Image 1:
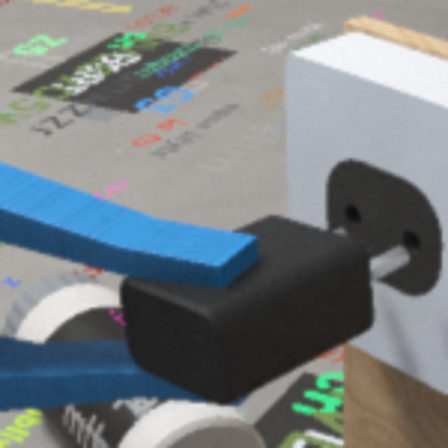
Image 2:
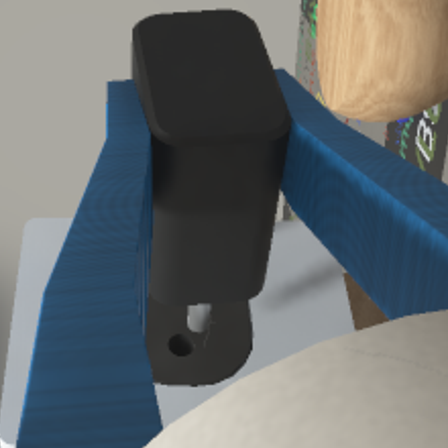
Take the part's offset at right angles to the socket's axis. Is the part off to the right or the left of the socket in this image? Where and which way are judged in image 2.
The right
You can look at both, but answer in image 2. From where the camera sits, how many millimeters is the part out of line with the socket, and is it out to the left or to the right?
2 mm, to the right
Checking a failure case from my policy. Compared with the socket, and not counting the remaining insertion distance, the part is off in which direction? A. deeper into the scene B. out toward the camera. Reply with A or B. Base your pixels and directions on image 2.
A
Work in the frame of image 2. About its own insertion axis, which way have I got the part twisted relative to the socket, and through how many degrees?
Counterclockwise, through 7 degrees.
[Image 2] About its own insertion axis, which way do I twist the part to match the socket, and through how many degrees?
Clockwise, through 7 degrees.
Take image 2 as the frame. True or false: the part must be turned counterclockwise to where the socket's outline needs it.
False
